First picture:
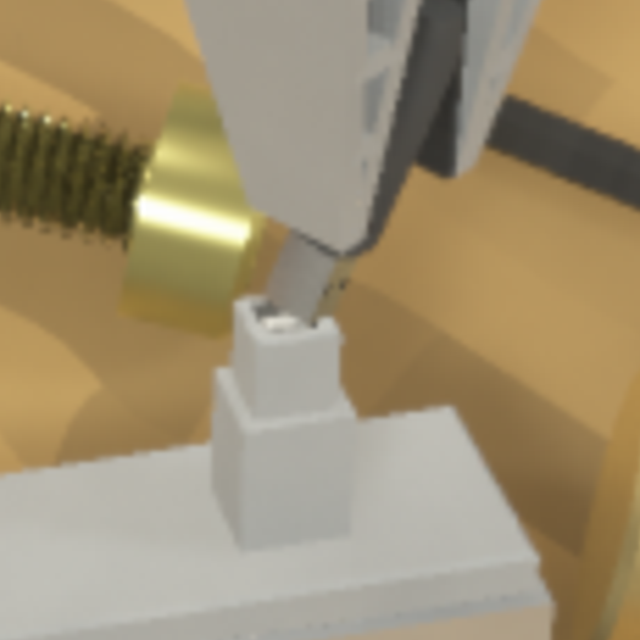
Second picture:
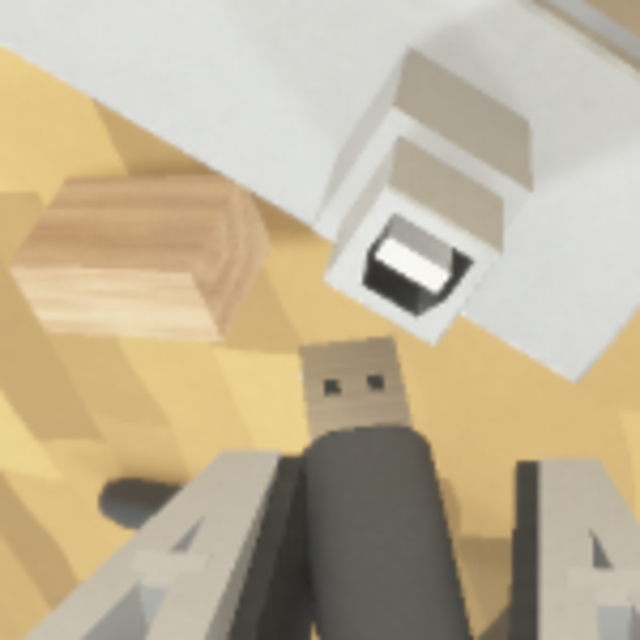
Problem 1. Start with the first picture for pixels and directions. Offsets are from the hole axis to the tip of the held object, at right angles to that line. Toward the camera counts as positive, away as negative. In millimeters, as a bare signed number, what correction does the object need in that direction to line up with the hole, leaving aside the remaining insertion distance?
-7.8

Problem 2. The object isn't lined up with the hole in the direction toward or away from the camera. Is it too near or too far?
Too near

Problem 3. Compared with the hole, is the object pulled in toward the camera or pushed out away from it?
Pulled in

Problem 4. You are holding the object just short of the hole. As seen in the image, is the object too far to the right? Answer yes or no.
Yes

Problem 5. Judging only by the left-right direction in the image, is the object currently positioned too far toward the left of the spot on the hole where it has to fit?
No

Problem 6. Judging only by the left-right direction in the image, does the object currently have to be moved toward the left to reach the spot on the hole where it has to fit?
Yes

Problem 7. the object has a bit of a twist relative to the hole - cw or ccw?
ccw

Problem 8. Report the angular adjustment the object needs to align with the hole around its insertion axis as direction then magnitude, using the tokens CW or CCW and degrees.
CW 33.6

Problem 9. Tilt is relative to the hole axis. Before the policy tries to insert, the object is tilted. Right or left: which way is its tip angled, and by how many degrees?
Left, 17.6 degrees

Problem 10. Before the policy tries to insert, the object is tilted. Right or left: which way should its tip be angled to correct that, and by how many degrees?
Right, 17.6 degrees

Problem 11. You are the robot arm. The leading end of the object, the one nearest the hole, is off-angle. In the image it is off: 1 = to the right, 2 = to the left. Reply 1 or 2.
2
